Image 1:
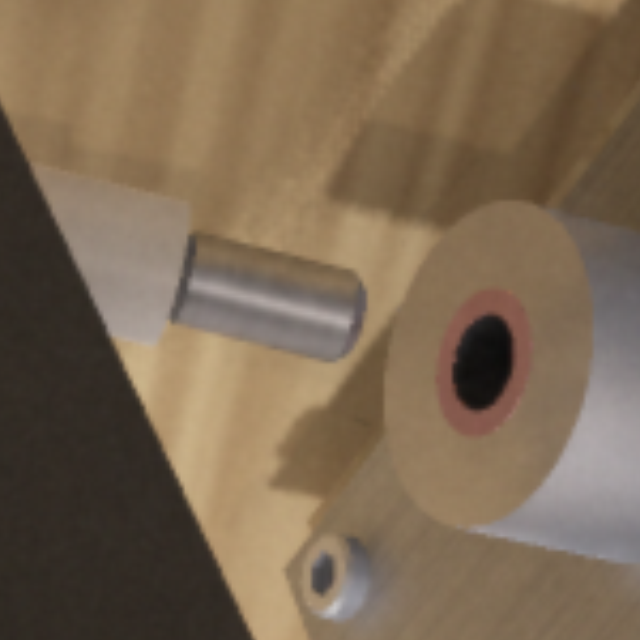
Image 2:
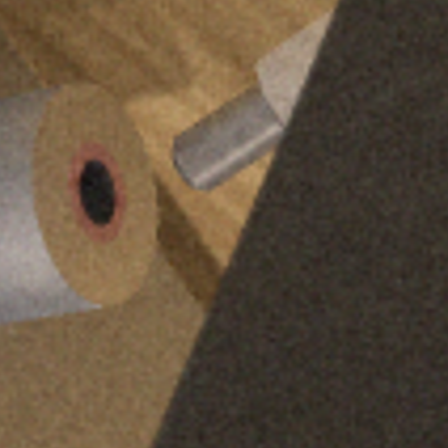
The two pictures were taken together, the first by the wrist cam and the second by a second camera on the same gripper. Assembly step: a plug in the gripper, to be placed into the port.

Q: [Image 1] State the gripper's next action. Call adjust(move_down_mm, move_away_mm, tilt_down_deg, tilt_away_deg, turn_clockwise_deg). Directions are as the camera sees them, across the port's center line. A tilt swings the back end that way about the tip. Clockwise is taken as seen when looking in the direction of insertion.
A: adjust(0.6, -0.7, 0, -21, 0)
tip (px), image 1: (356, 320)
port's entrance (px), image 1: (483, 362)
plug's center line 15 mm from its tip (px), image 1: (101, 256)
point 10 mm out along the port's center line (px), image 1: (340, 327)
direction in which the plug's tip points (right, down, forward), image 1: [0.97, 0.24, 0.00]
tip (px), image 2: (186, 168)
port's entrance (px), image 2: (97, 192)
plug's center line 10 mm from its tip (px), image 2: (278, 107)
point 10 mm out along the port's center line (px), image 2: (197, 173)
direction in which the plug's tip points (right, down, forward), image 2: [-0.80, 0.55, 0.24]
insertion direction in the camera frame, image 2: [-0.90, 0.22, 0.38]
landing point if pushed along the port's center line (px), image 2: (101, 185)
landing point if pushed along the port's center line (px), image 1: (478, 350)
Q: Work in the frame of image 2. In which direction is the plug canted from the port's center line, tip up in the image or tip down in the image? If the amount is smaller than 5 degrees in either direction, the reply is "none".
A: down
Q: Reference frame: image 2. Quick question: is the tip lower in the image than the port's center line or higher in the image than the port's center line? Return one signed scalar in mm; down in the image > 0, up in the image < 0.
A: -0.6
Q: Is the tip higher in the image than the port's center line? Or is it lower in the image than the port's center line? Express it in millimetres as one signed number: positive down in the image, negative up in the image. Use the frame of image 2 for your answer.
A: -0.6
